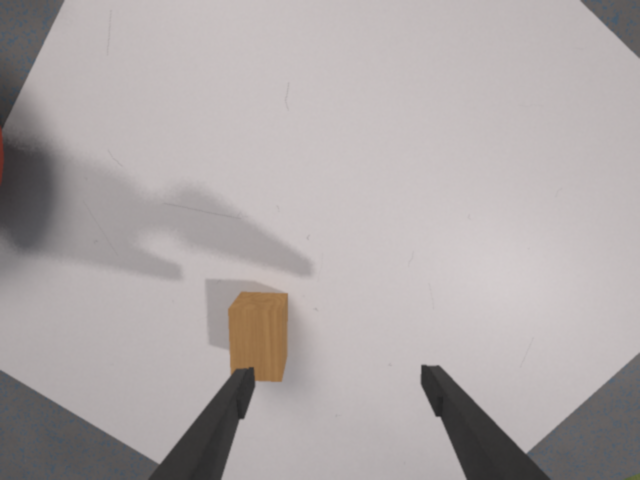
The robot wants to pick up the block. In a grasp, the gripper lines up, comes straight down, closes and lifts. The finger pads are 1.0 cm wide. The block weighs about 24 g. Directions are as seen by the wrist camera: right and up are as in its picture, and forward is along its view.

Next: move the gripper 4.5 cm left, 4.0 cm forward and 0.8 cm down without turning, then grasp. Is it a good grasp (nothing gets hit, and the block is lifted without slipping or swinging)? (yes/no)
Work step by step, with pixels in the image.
Open fingertips: (193, 357) and (318, 355)
Their height above the table: 3.4 cm
Way in: clear.
Between the pads: nothing. They close 0.7 cm short of it.
Answer: no

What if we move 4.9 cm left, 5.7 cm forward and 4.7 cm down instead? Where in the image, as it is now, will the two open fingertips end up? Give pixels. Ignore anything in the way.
(198, 408) and (311, 406)

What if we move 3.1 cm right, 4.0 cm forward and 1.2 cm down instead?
(325, 364) and (451, 362)

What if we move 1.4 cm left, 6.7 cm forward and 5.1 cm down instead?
(256, 404) and (363, 403)

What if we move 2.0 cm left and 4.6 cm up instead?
(210, 271) and (375, 267)
